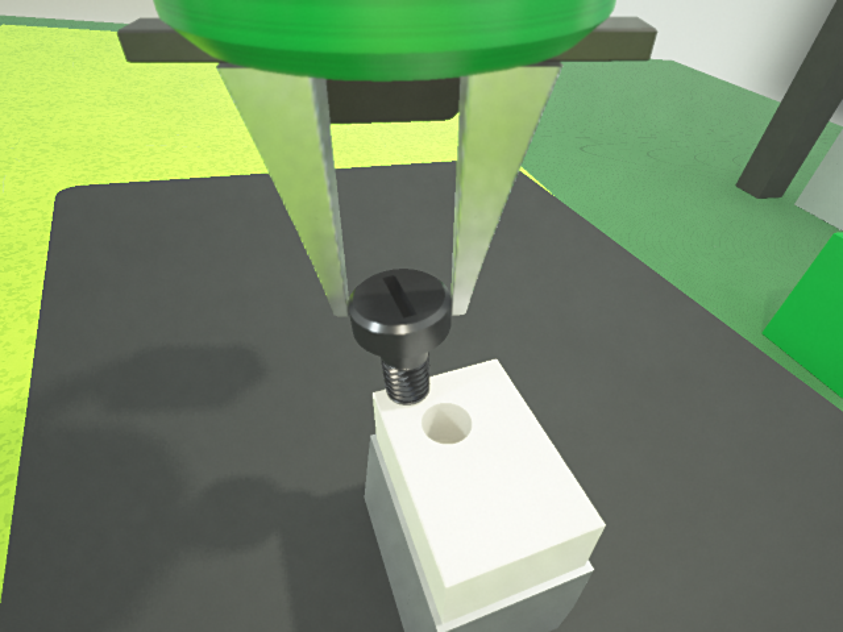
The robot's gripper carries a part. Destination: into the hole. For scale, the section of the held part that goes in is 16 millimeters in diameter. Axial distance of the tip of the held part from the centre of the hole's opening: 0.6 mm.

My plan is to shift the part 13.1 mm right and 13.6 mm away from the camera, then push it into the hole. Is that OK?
Not yet. That move goes the wrong way. Tilt the part's back end 3 deg right, pivoting on its tip. Move the part 13.1 mm right and 13.6 mm towards the camera. Then guide it straight in.
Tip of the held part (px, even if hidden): (408, 389)
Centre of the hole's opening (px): (446, 422)
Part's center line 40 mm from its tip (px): (399, 298)
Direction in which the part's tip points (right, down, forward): [0.05, 0.76, 0.64]
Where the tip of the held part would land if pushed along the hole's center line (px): (408, 390)
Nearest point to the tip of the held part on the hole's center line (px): (446, 421)
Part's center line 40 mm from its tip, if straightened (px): (406, 299)
